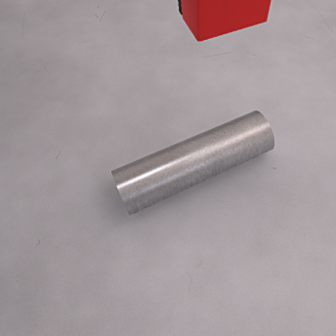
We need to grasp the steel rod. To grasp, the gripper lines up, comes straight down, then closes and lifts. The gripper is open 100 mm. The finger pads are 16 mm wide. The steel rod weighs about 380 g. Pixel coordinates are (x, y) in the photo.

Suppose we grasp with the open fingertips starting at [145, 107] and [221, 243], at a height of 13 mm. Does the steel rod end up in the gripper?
Yes.
